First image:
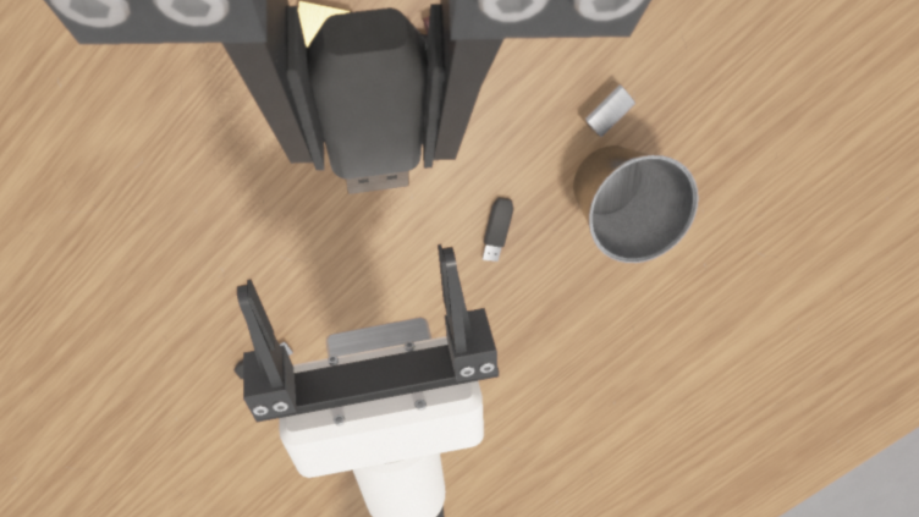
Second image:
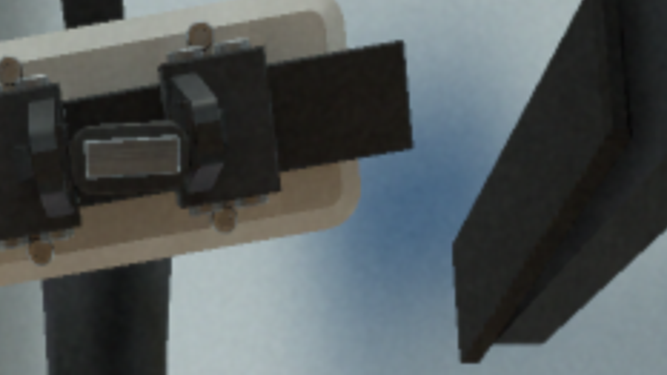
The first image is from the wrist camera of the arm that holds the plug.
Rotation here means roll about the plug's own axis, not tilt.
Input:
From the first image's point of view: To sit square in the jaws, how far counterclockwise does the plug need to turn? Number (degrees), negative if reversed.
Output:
-6

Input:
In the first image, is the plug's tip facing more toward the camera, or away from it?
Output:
Away
